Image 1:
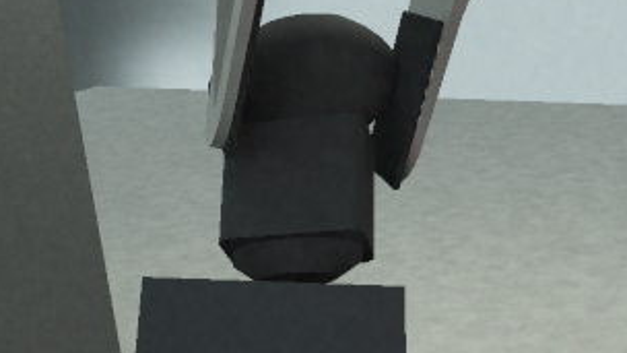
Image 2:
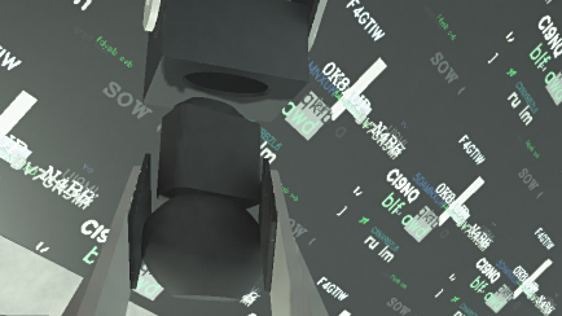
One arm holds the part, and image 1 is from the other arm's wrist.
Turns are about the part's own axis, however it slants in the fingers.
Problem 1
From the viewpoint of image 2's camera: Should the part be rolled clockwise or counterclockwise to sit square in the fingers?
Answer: counterclockwise
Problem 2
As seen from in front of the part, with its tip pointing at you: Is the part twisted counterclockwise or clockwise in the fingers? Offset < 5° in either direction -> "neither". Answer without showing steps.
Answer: counterclockwise
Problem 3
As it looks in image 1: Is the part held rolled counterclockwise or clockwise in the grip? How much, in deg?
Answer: counterclockwise, 30°
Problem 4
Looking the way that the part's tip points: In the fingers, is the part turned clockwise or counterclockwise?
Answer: clockwise
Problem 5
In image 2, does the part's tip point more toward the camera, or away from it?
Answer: away
